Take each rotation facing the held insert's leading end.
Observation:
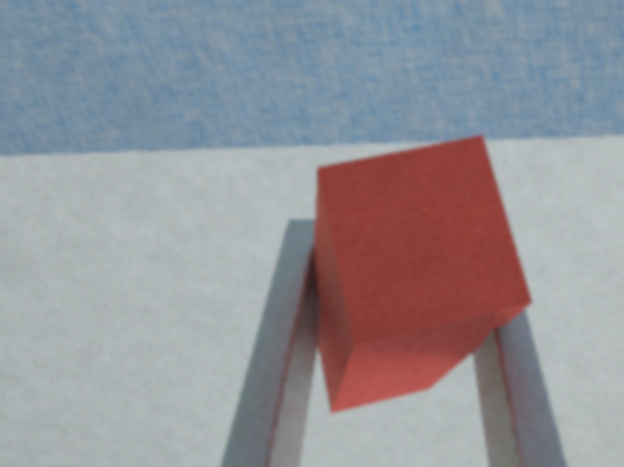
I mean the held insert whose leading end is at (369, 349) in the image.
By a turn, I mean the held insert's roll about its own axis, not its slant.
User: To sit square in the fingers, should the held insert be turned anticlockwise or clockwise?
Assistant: anticlockwise

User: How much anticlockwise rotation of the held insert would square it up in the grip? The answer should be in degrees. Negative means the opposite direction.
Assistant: 14
